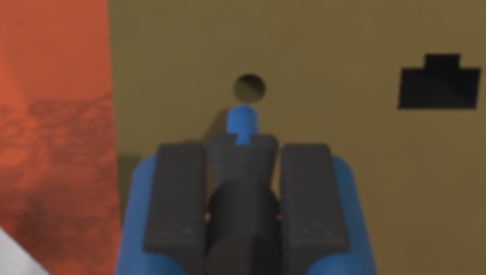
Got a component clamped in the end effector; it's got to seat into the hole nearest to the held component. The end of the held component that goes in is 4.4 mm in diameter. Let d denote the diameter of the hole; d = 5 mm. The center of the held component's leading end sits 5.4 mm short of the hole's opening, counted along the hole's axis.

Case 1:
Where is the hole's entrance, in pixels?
[249, 88]
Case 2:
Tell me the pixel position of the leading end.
[242, 117]
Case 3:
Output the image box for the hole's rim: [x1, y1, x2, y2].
[233, 73, 265, 103]
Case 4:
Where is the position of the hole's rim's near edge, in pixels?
[249, 73]
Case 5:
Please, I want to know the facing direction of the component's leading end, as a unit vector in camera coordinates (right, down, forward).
[0.01, -0.50, 0.86]
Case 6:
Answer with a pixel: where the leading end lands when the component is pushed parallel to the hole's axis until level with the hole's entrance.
[242, 101]
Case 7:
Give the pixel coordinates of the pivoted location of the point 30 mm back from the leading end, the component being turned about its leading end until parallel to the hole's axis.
[245, 227]
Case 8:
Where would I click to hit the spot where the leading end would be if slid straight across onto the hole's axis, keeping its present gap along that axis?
[250, 104]
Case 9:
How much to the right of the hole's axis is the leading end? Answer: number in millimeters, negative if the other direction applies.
-1.1
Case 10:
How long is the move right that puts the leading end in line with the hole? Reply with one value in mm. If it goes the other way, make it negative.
+1.1
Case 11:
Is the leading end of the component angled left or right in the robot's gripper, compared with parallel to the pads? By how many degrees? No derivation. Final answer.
0 deg
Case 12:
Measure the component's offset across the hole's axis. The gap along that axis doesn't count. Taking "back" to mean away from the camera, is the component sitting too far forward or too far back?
too far back
